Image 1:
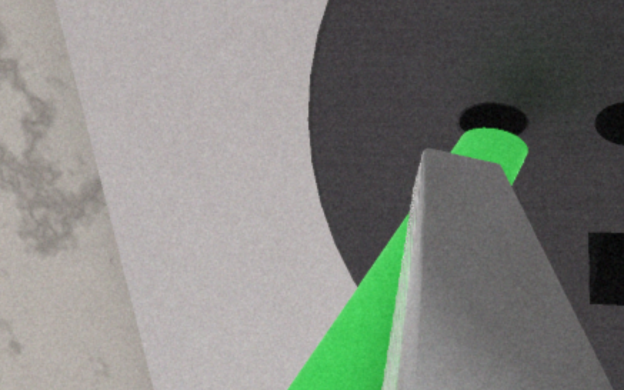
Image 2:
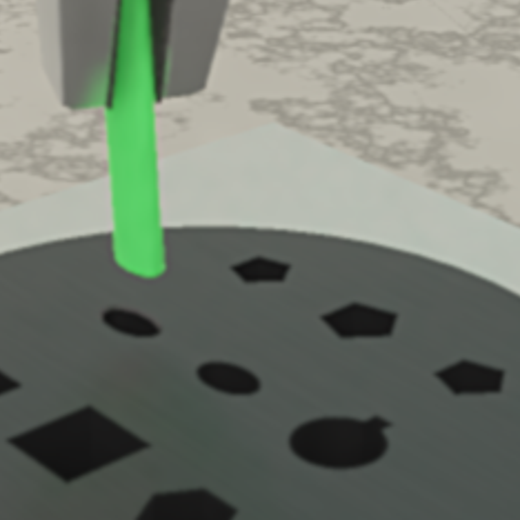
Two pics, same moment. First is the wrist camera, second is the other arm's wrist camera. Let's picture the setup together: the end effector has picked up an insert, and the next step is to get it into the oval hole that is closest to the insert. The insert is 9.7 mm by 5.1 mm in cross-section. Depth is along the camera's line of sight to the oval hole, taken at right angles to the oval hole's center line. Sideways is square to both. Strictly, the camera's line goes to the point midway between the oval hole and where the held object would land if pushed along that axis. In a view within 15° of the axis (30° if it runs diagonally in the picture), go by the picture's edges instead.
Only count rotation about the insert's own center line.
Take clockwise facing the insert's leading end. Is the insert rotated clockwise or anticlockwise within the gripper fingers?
Clockwise
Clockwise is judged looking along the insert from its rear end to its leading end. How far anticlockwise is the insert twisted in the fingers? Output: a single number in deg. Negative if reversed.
10.3
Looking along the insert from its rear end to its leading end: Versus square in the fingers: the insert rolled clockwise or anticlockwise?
Anticlockwise
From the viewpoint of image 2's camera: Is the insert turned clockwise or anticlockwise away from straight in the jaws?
Anticlockwise
